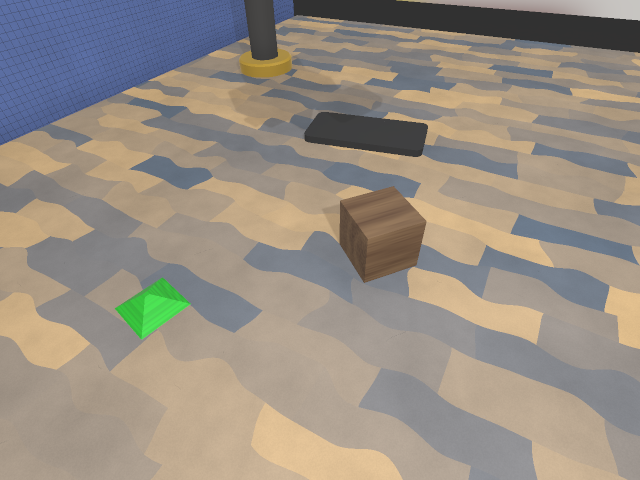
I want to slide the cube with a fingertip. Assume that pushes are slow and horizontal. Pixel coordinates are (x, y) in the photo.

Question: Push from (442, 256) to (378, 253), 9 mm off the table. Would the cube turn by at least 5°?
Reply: Yes.
